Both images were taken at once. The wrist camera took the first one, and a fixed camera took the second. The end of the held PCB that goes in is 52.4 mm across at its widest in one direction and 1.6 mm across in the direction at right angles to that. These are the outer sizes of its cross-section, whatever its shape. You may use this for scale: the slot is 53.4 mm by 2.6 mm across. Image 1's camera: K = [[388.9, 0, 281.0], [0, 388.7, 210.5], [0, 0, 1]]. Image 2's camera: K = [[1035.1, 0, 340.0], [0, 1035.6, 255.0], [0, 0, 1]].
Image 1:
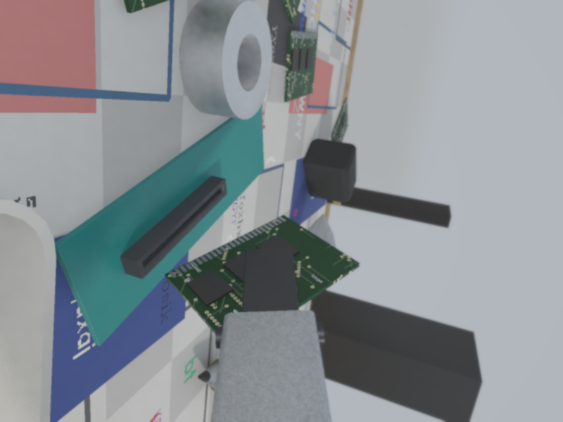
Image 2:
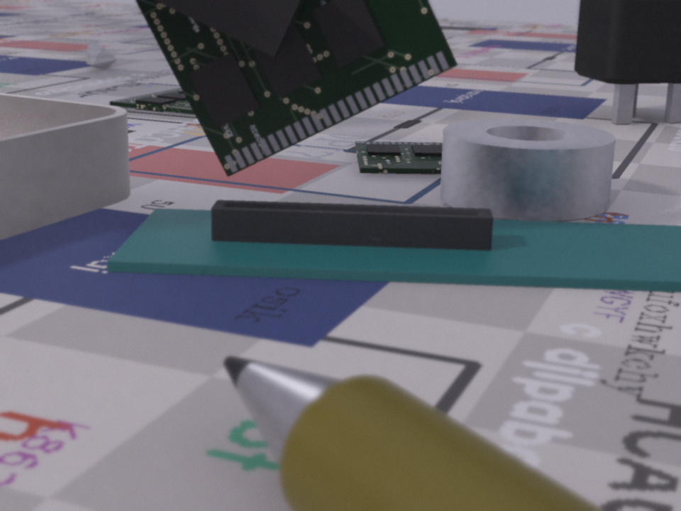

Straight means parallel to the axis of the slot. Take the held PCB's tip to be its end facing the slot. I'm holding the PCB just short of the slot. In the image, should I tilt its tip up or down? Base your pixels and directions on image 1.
Down
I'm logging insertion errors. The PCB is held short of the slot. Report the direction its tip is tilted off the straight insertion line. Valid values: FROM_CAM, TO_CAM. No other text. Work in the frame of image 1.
FROM_CAM
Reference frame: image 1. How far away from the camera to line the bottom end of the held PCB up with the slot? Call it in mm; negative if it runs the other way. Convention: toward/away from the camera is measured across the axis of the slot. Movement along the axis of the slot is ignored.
0
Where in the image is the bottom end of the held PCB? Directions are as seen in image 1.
(229,243)
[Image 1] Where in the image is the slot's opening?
(189,222)
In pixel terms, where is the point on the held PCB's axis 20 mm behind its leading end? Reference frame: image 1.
(262,270)
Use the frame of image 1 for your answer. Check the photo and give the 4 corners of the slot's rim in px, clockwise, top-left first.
(144,262), (223,186), (223,191), (145,268)
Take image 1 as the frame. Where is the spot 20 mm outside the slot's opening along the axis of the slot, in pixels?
(235,233)
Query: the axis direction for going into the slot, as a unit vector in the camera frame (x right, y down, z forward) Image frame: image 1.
[-0.93, -0.21, 0.32]
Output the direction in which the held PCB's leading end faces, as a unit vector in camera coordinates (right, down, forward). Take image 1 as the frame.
[-0.65, -0.40, 0.65]
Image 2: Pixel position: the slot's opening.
(352,208)
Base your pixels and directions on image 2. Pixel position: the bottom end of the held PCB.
(340,122)
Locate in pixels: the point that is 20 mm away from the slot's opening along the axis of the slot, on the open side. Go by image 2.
(354,114)
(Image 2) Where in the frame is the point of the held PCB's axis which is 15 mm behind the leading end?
(307,54)
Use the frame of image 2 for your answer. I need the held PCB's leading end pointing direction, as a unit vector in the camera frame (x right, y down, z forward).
[0.44, 0.87, 0.21]
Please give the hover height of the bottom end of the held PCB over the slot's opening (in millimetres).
19 mm
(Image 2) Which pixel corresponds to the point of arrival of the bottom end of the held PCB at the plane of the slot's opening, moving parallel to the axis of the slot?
(338,211)
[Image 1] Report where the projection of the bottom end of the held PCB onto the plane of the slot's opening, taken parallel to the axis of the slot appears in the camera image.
(186,231)
